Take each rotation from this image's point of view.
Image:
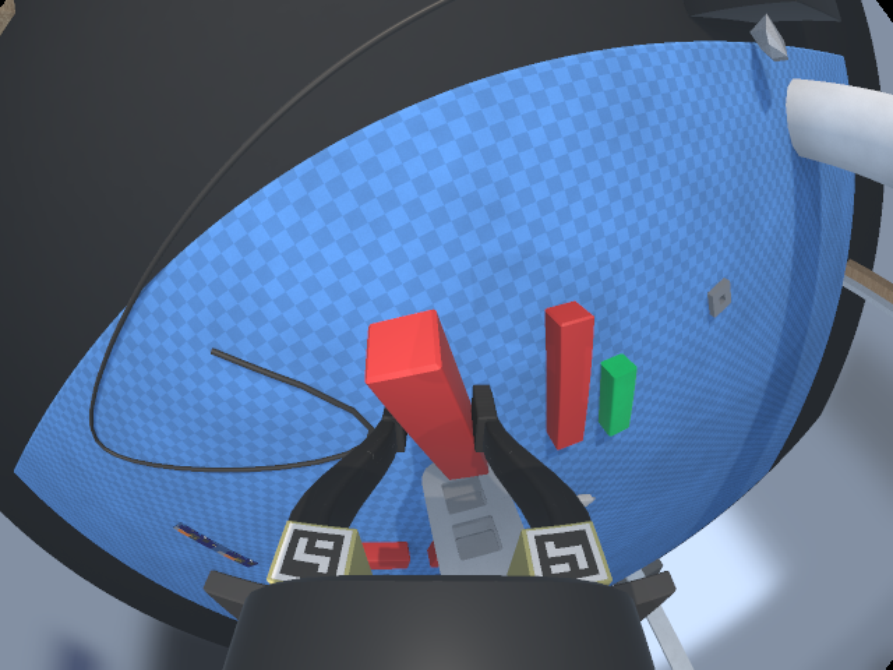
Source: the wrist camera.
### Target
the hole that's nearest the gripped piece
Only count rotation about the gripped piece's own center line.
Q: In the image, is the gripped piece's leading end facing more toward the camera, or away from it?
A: Away
